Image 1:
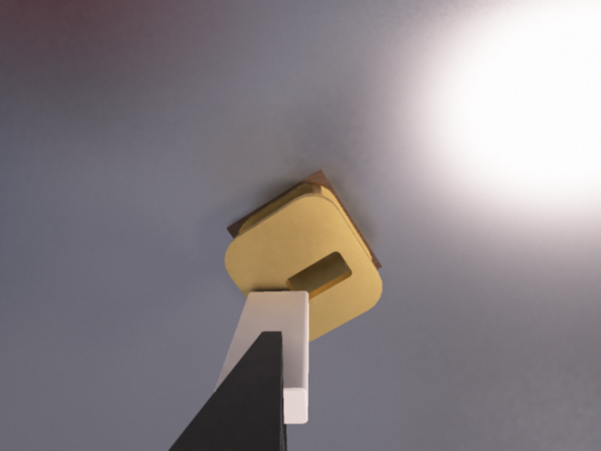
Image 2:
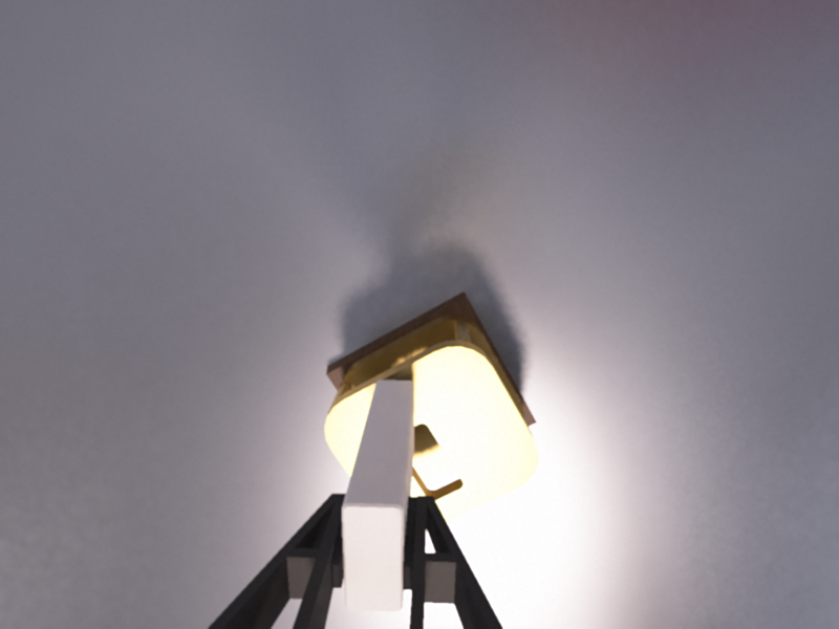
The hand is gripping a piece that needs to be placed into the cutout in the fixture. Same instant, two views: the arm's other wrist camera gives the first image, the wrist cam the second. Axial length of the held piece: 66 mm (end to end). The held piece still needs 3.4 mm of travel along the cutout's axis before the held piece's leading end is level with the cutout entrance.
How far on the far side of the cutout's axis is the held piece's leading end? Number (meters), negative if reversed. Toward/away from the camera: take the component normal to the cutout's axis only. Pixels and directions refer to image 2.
-0.0186
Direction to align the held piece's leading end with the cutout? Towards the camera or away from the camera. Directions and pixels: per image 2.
away
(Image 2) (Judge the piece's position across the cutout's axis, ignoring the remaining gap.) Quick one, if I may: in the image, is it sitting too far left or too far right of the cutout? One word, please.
left
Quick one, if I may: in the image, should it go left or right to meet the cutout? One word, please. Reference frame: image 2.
right
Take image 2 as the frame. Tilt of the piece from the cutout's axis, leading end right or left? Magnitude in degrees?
0.0°
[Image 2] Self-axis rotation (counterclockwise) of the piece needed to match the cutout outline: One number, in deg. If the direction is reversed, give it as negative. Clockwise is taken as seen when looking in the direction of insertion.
30.8
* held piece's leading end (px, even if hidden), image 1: (278, 303)
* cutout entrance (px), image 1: (318, 277)
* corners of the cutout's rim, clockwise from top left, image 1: (283, 281), (337, 249), (354, 274), (300, 304)
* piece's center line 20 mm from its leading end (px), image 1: (275, 326)
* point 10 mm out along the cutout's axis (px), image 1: (319, 286)
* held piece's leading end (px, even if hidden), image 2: (395, 418)
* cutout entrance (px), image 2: (427, 463)
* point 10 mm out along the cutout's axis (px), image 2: (427, 479)
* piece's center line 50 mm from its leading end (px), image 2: (380, 512)
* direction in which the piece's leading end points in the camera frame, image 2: [0.03, -0.28, 0.96]
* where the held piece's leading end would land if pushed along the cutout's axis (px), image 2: (395, 413)
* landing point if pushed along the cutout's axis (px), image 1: (279, 300)
